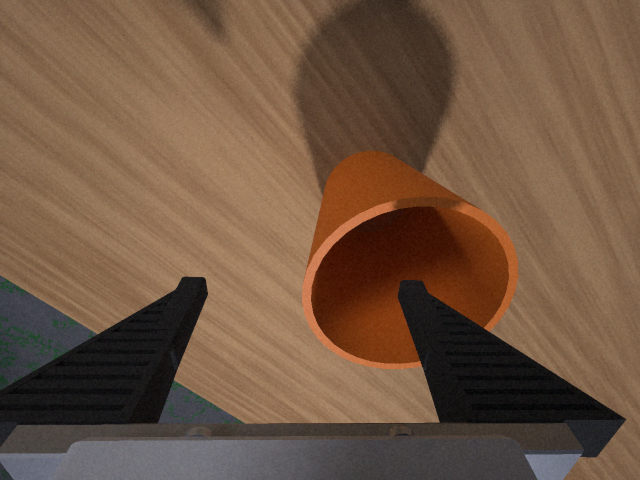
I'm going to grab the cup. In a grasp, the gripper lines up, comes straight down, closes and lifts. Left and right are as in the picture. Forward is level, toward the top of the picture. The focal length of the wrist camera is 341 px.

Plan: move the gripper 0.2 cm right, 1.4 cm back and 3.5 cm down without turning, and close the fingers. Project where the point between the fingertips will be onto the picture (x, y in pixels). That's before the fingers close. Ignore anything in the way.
[310, 262]

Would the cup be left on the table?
No

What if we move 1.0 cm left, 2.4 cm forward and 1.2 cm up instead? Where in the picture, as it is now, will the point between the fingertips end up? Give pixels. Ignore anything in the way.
[263, 240]

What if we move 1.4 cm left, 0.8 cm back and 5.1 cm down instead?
[275, 234]

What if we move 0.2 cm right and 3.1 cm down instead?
[310, 240]

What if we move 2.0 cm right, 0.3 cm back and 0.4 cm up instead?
[366, 301]

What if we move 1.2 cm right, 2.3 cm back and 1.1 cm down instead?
[337, 317]

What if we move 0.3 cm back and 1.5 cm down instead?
[304, 269]

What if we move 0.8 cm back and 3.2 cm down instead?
[305, 255]

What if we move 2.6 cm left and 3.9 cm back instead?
[236, 371]
